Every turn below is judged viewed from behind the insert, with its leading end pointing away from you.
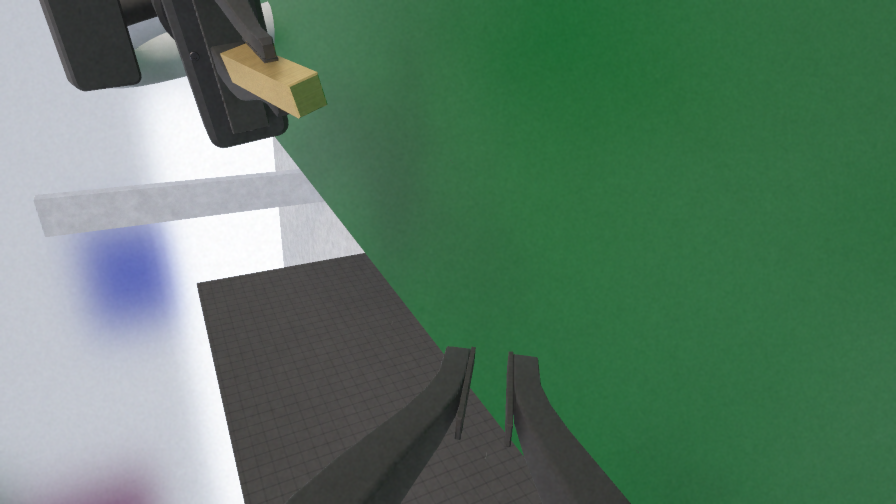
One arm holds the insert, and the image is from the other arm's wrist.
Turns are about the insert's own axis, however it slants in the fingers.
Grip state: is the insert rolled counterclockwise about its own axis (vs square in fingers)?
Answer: No
